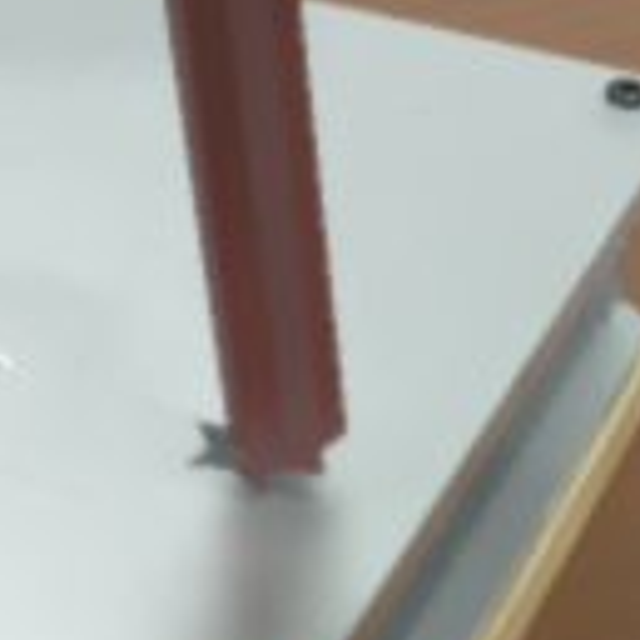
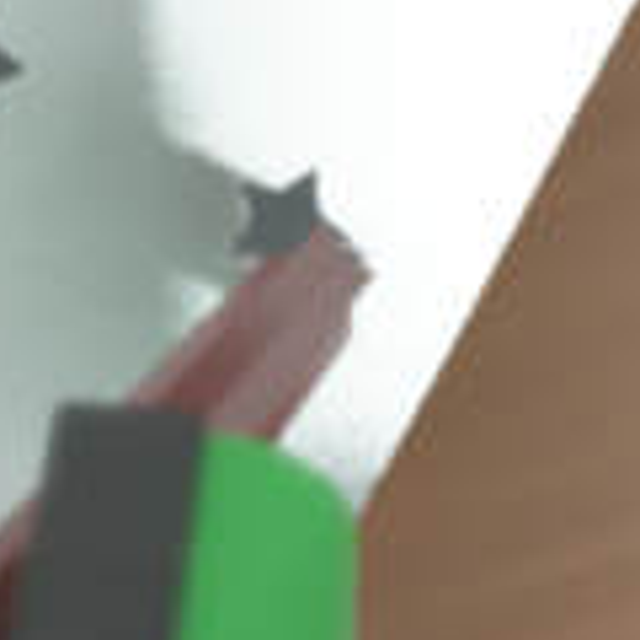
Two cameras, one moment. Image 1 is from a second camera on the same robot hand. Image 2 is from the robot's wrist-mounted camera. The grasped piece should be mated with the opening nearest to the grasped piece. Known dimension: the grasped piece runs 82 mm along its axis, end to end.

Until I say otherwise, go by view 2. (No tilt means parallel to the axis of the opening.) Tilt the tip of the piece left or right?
Left

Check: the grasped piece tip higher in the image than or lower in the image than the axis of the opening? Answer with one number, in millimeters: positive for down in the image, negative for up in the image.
3.0

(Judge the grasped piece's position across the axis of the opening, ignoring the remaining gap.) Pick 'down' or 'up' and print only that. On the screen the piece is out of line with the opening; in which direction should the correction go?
up

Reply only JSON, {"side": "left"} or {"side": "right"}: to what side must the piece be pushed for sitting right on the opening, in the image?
{"side": "left"}

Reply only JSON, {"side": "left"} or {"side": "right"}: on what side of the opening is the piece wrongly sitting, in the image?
{"side": "right"}

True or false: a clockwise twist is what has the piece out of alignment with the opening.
False

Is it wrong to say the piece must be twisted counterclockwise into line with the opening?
Yes
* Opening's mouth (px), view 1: (246, 448)
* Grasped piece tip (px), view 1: (288, 453)
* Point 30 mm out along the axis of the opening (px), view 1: (275, 31)
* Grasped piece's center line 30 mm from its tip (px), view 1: (233, 27)
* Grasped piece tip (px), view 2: (322, 281)
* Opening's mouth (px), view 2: (285, 229)
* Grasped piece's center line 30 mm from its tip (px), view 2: (215, 408)
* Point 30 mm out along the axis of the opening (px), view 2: (263, 355)
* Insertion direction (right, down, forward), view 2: [-0.01, -0.43, 0.90]
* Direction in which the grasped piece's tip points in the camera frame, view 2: [0.16, -0.42, 0.90]
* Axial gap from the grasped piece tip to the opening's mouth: 1.8 mm
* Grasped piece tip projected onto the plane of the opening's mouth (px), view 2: (323, 274)
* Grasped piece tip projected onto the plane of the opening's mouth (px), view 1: (286, 475)
